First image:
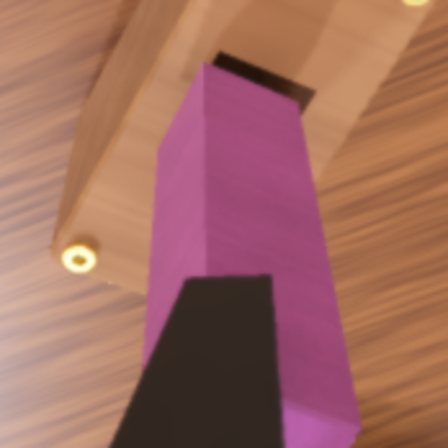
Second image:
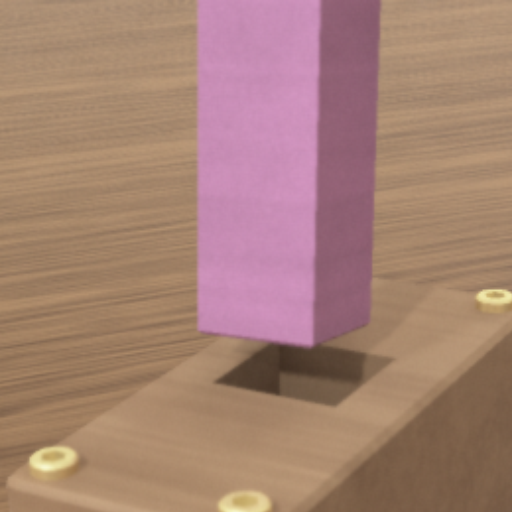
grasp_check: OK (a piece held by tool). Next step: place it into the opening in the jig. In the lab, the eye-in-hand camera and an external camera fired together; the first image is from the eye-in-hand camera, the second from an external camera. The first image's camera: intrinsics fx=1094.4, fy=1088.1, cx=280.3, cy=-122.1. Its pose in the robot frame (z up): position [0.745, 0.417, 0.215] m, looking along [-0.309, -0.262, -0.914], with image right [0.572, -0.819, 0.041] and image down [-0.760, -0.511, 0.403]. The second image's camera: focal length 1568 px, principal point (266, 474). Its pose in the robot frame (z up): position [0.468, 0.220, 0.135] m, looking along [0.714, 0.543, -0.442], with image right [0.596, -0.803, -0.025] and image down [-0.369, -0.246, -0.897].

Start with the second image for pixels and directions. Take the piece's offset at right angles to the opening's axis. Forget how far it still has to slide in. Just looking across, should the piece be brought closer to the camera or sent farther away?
closer

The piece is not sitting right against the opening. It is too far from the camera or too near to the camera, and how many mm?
Too far from the camera, by 1.7 mm.

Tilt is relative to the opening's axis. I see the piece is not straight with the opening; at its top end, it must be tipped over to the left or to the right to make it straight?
It must be tipped to the left.

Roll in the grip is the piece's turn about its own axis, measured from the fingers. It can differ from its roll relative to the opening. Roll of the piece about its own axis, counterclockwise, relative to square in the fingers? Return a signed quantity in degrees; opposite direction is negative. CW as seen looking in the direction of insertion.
-32

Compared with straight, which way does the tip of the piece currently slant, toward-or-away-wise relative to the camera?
Toward the camera

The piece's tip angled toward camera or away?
toward

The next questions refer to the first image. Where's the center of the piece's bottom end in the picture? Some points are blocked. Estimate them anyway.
(227, 124)

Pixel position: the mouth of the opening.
(243, 111)

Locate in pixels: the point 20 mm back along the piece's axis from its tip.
(231, 181)

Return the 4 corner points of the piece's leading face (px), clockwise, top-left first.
(204, 64), (293, 102), (249, 182), (161, 146)

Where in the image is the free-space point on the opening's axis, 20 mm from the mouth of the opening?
(245, 182)

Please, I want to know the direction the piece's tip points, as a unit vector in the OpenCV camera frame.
[-0.07, -0.25, 0.96]

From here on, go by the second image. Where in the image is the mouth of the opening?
(305, 370)

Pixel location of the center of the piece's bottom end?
(285, 329)

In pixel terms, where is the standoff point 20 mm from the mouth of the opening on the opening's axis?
(303, 241)

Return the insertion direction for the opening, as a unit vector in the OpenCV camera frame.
[0.02, 0.90, 0.44]

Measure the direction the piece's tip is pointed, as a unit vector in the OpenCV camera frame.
[-0.01, 0.95, 0.30]

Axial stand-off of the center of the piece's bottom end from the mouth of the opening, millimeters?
5.9 mm

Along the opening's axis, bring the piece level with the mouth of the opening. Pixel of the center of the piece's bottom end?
(286, 366)

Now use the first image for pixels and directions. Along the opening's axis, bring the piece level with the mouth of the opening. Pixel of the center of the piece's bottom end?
(227, 105)

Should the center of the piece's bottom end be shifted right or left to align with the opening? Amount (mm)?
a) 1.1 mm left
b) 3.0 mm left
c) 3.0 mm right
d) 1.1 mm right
c

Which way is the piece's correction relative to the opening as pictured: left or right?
Right
